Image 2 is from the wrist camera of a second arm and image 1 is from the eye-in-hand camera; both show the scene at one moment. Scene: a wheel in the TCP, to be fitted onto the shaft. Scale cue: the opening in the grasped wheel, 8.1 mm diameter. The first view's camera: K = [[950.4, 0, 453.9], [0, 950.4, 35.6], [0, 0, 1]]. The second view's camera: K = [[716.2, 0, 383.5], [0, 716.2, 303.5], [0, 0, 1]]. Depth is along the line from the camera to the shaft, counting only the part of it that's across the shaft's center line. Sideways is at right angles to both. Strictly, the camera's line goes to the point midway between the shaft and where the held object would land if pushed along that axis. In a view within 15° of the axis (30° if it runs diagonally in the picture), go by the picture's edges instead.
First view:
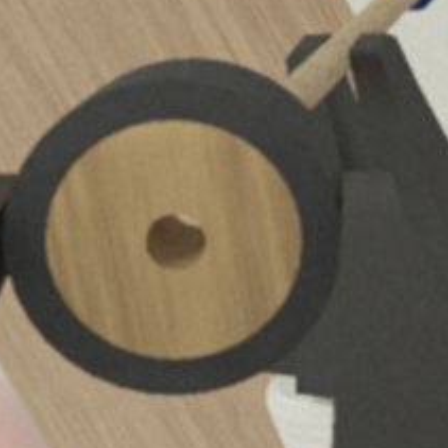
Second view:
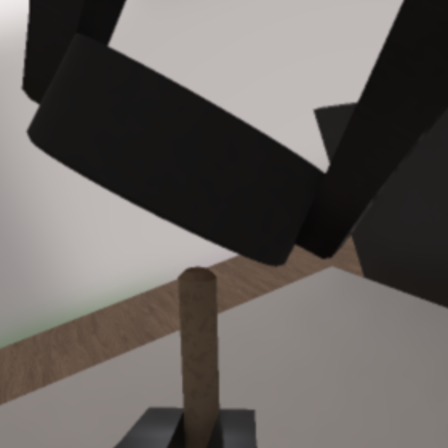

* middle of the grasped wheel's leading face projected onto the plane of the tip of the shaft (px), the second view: [165, 276]
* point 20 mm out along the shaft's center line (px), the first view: [186, 202]
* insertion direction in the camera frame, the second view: [-0.05, 0.94, 0.32]
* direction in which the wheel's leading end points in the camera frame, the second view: [-0.48, 0.88, 0.06]
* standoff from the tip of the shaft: 13 mm
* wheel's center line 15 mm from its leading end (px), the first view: [178, 235]
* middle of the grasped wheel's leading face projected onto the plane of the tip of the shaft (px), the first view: [240, 158]
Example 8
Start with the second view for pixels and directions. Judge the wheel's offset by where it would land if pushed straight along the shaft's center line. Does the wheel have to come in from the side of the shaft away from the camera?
No
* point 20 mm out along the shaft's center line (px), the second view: [193, 157]
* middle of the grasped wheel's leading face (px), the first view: [197, 200]
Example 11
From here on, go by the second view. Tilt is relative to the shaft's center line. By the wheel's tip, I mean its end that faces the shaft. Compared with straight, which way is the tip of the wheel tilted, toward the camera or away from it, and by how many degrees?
Toward the camera, 6.8°
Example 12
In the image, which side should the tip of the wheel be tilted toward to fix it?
Right
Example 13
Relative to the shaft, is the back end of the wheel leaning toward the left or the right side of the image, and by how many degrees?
Toward the right side, 28.6 degrees
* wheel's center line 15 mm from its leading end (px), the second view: [203, 125]
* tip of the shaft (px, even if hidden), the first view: [256, 134]
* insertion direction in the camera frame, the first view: [0.33, -0.40, 0.85]
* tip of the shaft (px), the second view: [197, 269]
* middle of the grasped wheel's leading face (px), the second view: [162, 204]
